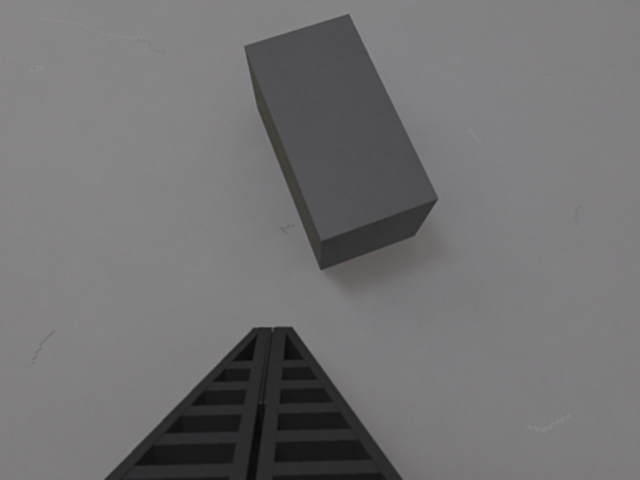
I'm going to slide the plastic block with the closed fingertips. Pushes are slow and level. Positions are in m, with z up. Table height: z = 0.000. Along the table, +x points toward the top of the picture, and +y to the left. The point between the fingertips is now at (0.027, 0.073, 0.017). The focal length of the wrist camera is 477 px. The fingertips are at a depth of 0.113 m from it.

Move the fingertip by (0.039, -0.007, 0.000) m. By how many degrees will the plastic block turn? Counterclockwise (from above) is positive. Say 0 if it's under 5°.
14

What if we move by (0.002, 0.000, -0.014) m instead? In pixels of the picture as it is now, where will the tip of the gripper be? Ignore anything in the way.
(279, 346)
